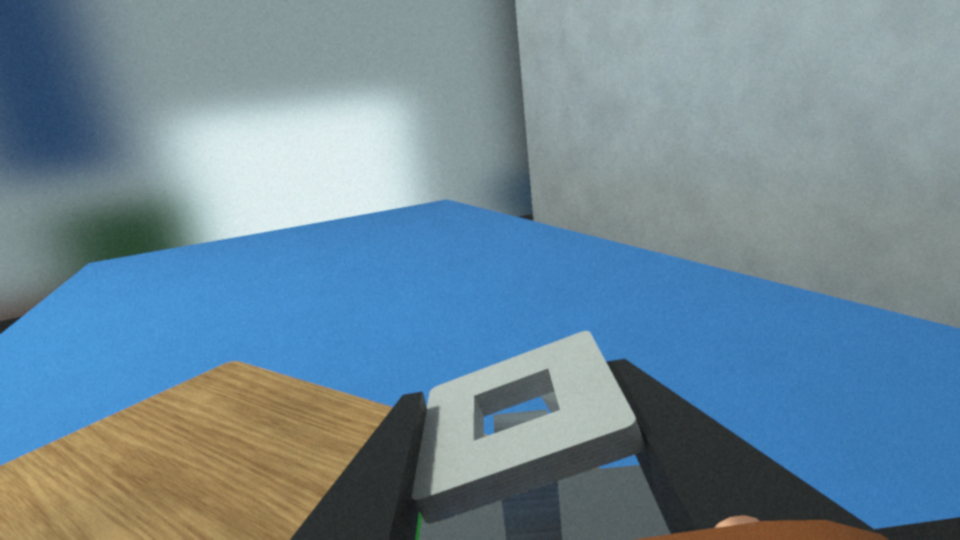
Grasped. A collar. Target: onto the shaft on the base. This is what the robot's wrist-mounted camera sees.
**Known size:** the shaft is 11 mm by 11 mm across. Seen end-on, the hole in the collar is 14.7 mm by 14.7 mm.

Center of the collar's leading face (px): [523, 425]
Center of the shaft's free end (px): [522, 426]
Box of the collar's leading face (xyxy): [423, 349, 649, 528]
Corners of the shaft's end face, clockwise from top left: [493, 414], [546, 409], [554, 440], [494, 446]
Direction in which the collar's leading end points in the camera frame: [0.38, 0.88, 0.27]
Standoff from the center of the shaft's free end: 6.7 mm
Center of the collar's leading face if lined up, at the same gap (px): [519, 396]
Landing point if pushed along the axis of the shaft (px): [526, 457]
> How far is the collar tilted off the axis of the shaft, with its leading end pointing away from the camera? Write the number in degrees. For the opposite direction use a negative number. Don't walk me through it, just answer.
0
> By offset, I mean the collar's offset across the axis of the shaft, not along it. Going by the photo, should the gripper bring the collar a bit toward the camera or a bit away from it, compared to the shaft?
A bit away from the camera, 9.8 mm.
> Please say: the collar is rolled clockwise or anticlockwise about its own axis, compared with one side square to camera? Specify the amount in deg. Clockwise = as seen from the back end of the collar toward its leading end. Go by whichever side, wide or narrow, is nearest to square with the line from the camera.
8° clockwise
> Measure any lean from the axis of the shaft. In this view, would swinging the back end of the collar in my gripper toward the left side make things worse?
Yes
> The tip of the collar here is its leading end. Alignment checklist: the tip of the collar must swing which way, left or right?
left
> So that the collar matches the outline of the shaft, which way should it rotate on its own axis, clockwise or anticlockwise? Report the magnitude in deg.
0°
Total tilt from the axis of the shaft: 16°
